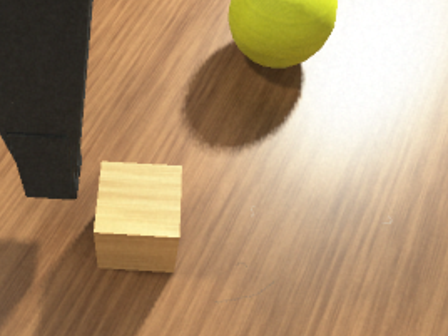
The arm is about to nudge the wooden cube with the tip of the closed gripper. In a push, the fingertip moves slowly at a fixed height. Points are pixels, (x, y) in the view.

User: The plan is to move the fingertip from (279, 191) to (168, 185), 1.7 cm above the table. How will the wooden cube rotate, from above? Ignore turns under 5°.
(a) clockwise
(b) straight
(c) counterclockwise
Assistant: c
